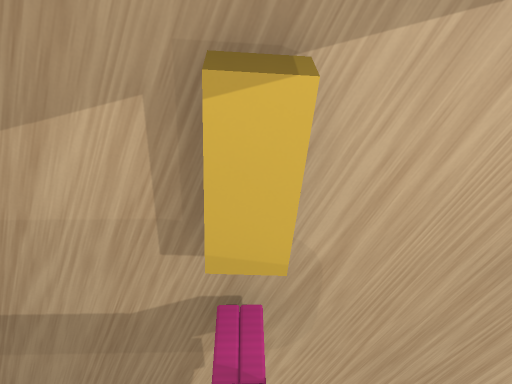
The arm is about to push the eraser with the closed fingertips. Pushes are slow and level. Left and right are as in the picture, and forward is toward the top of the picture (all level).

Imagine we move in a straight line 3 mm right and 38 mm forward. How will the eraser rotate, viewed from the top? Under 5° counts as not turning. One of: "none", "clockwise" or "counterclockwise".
none
